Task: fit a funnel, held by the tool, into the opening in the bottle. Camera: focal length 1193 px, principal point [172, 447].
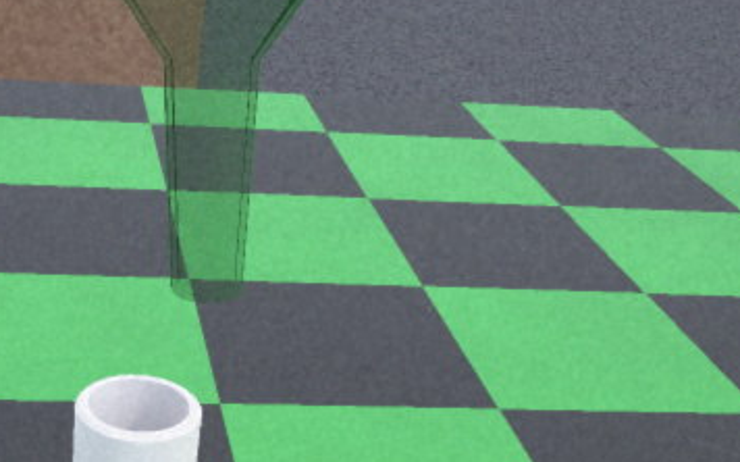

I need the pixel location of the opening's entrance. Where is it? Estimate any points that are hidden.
[138, 404]
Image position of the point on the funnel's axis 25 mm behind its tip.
[211, 60]
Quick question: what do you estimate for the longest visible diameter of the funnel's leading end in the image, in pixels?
71 px
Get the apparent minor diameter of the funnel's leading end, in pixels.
25 px
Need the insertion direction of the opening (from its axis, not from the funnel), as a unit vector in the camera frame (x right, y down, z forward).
[-0.08, 0.84, 0.54]
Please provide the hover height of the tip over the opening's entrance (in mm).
8 mm
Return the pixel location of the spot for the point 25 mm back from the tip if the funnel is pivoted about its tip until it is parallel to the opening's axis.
[229, 66]
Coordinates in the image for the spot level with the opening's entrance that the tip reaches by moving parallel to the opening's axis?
[199, 354]
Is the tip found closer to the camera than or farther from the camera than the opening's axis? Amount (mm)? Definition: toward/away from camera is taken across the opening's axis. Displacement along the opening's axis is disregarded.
Farther, 13 mm
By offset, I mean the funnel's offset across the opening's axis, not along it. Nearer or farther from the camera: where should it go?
nearer
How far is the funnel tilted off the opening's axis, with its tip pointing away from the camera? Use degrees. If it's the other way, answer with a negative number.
-4
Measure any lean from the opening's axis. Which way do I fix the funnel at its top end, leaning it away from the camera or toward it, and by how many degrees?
Toward the camera, 4°
